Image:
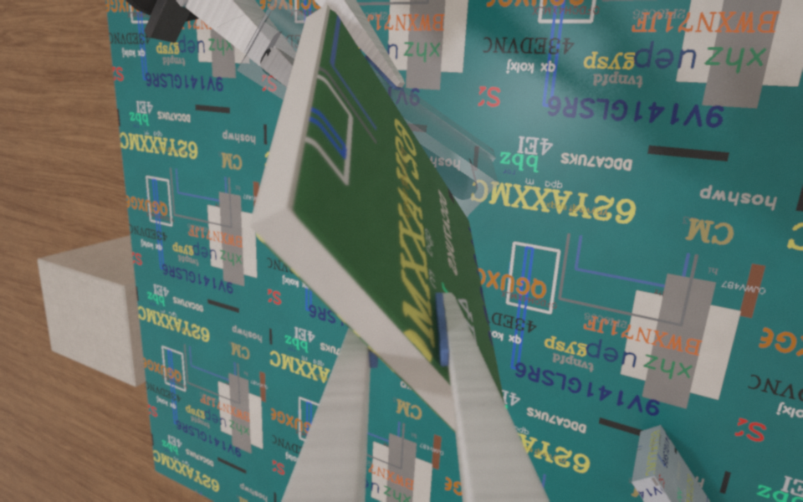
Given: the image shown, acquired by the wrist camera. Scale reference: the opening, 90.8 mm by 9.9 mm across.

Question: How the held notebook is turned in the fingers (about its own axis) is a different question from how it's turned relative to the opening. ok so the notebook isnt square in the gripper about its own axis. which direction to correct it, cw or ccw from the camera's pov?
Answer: cw
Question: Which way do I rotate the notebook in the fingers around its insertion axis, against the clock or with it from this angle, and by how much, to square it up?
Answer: With the clock, 28°
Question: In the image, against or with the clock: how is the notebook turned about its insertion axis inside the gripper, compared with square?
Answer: against the clock
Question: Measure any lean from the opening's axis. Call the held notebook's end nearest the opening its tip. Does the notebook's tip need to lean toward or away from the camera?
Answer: It needs to lean away from the camera.
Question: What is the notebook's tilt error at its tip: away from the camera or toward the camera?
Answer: The tip is off by 5° toward the camera.
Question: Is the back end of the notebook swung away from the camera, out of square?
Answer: Yes
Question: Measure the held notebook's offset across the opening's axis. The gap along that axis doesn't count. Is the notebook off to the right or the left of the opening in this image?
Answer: The right
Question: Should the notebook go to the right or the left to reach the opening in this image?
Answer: The left
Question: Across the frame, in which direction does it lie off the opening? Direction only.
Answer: right
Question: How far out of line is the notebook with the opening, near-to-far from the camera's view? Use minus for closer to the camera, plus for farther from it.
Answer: -7 mm
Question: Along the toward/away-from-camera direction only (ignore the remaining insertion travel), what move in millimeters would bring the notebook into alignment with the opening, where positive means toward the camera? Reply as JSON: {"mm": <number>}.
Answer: {"mm": -7}
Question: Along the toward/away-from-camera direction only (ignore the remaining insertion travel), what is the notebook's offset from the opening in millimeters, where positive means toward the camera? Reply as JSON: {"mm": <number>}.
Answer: {"mm": 7}
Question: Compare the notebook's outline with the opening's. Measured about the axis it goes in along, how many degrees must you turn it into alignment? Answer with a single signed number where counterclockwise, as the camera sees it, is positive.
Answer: +24 degrees
